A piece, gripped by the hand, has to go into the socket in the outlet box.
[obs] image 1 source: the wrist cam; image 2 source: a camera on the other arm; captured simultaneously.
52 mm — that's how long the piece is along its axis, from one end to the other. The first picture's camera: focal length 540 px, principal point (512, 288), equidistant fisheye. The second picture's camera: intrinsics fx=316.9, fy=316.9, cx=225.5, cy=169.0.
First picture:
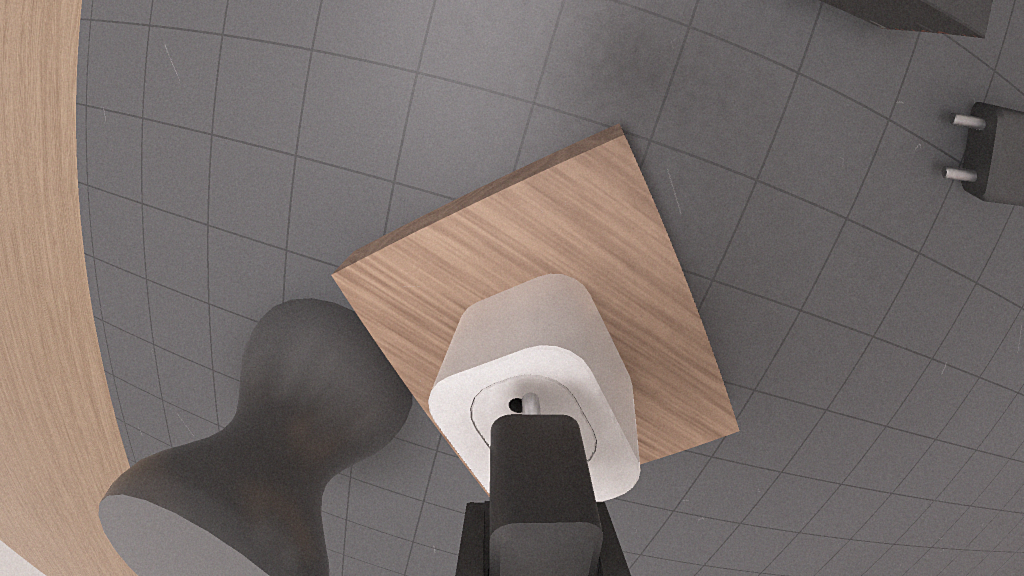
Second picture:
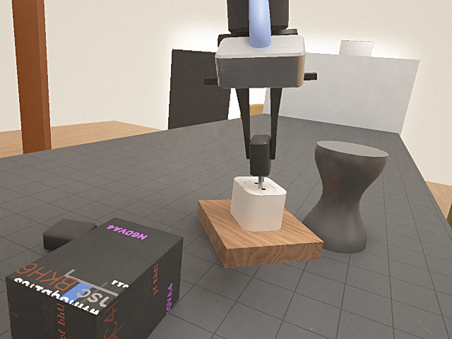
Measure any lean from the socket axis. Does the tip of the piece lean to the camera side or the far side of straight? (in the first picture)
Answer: It leans to the far side, by 6°.
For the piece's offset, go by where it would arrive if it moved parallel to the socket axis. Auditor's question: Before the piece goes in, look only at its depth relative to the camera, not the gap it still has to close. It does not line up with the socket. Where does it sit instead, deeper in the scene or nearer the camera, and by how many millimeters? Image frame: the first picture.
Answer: Nearer the camera, 2.8 mm
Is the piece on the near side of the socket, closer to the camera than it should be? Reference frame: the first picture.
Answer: Yes
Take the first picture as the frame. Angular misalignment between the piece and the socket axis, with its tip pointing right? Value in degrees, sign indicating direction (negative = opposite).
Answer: -8
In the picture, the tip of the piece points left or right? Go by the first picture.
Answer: left
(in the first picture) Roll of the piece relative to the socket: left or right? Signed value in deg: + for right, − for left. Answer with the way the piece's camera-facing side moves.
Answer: 29
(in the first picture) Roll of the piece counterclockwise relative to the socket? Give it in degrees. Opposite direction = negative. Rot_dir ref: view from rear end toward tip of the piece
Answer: -29
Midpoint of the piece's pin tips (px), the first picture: (528, 428)
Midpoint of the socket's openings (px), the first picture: (534, 430)
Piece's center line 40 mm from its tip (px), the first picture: (538, 543)
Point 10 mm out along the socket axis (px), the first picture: (530, 456)
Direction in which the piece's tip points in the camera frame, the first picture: [-0.03, -0.37, 0.93]
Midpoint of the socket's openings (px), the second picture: (259, 186)
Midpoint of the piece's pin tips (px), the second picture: (261, 184)
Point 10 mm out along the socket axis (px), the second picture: (261, 177)
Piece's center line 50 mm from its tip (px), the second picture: (260, 139)
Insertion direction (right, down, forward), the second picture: [-0.10, 0.96, 0.28]
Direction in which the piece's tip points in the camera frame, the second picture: [0.06, 0.94, 0.33]
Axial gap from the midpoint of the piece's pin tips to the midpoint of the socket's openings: 2.6 mm
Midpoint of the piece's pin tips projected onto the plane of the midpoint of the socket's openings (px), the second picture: (261, 187)
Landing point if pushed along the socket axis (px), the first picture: (529, 422)
